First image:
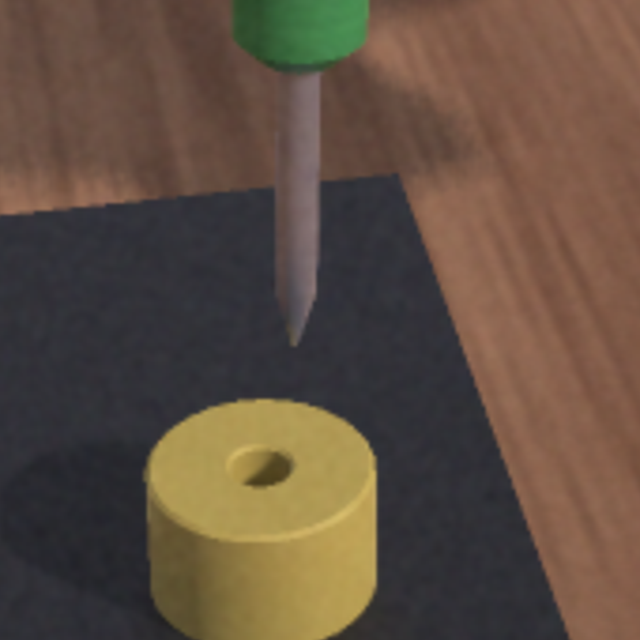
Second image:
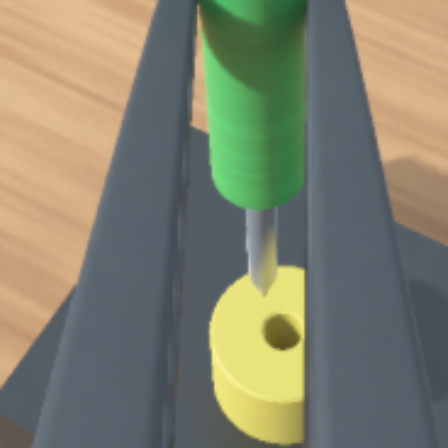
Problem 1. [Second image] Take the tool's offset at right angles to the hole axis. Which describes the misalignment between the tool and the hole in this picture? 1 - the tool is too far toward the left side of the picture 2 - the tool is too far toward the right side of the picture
1
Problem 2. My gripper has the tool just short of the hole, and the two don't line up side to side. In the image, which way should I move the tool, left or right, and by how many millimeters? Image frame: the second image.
Right, 2.3 mm
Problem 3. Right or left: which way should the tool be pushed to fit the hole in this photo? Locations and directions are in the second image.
It should be pushed to the right.
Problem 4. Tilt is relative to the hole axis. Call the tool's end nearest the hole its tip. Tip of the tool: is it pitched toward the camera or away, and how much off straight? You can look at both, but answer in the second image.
Away, 2.3°
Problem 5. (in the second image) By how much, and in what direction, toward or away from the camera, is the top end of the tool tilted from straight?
2.3° toward the camera
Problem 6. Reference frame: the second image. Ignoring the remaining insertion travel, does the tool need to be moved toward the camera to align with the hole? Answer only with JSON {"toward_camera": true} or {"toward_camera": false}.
{"toward_camera": false}
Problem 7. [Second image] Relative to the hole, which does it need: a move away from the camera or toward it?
away
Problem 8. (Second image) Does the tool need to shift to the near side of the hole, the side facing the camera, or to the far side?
far
